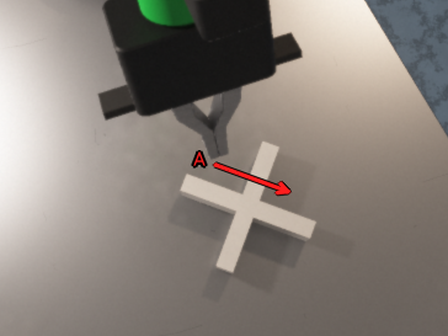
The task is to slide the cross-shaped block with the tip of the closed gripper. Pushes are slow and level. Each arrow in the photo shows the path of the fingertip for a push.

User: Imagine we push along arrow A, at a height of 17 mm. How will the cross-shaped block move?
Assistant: It slides, and turns clockwise by about 35° (seen from above).
